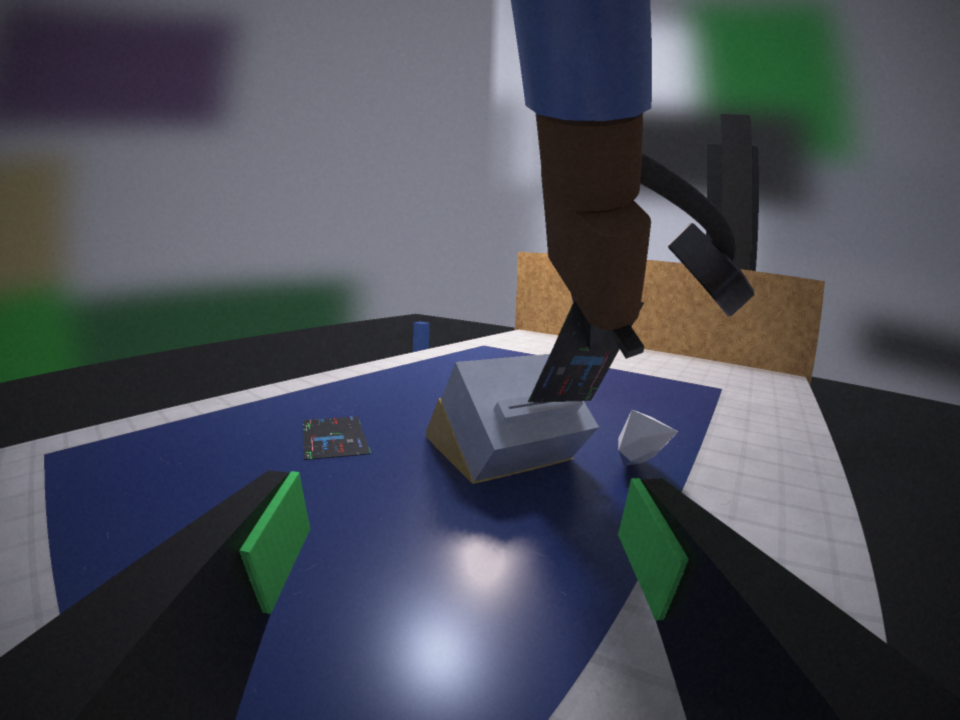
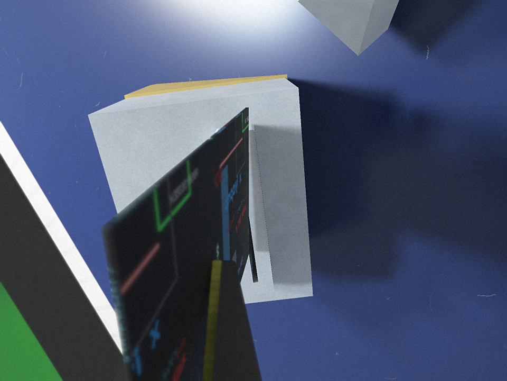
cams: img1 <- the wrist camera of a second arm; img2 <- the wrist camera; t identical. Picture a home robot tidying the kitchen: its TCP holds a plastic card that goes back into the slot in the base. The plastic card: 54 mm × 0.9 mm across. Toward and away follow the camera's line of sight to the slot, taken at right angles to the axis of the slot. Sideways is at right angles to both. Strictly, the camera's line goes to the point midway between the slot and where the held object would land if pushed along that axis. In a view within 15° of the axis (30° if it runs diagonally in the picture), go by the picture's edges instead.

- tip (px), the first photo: (560, 401)
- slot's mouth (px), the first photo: (542, 402)
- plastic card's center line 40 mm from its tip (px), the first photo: (583, 357)
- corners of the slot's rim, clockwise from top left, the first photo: (508, 406), (572, 396), (573, 398), (509, 409)
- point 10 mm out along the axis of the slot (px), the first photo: (548, 393)
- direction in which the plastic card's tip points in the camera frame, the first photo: [-0.27, 0.78, 0.56]
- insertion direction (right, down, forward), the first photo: [-0.30, 0.67, 0.68]
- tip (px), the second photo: (247, 185)
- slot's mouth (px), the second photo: (246, 221)
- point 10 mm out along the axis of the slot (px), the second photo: (247, 234)
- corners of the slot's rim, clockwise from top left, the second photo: (233, 150), (239, 149), (258, 281), (253, 282)
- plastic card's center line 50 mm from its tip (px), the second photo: (212, 264)
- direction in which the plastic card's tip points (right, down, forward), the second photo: [0.14, -0.35, 0.92]
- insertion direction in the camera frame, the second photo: [-0.02, -0.38, 0.93]
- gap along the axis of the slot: 1 mm
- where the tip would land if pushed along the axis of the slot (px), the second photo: (247, 184)
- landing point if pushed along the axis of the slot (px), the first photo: (560, 402)

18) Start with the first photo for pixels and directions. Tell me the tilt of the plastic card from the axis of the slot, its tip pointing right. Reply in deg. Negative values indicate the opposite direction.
6

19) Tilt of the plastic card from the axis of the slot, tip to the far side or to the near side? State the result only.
near side

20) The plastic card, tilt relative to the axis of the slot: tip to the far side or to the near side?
near side

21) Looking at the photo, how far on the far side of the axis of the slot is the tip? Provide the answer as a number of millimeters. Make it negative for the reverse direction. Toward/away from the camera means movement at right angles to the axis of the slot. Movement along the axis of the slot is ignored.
10

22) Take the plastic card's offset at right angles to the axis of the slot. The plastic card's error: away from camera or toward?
Away from the camera.

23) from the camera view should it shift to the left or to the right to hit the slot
to the left

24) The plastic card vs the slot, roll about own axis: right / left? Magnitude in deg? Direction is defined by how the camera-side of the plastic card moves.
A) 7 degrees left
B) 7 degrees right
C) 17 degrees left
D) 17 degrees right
A
